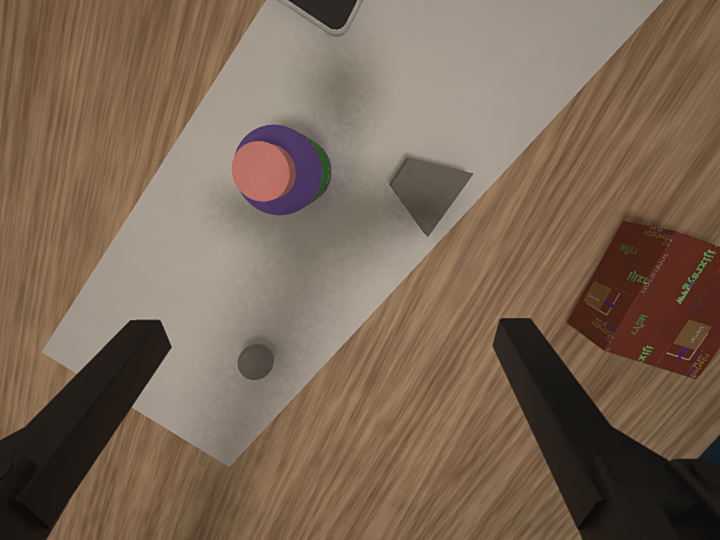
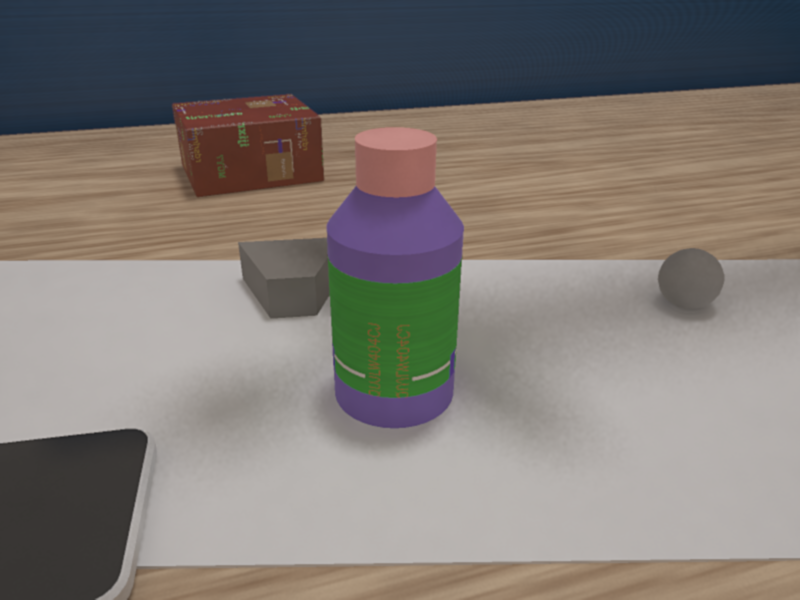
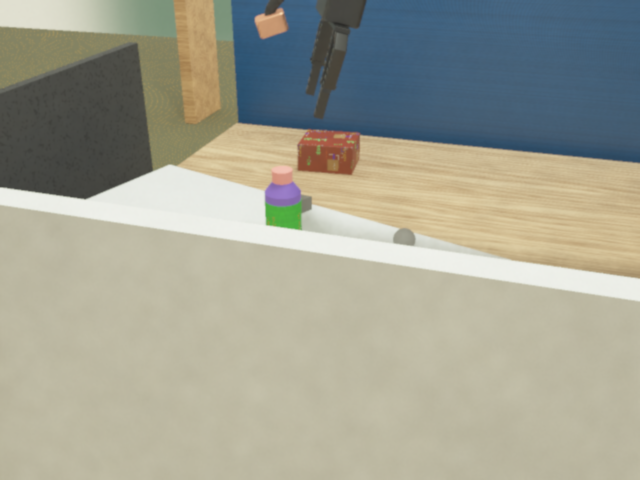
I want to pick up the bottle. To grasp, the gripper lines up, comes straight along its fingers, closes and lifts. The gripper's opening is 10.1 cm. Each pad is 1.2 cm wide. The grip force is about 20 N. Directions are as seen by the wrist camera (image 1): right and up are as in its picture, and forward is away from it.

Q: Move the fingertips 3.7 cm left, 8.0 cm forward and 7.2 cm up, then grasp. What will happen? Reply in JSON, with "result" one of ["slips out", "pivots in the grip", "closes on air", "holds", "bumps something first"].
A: {"result": "holds"}

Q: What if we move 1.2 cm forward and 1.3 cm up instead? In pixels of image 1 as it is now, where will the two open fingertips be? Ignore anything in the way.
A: [186, 291] and [481, 289]

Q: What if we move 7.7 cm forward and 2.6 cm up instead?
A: [249, 258] and [437, 257]

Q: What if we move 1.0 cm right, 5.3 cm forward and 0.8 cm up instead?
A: [253, 295] and [470, 294]

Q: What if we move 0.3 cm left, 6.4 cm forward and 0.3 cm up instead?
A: [234, 304] and [437, 303]

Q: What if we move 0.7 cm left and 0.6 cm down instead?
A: [142, 353] and [471, 352]

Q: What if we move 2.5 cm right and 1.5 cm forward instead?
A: [262, 325] and [548, 324]

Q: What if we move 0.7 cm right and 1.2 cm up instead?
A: [188, 294] and [517, 292]
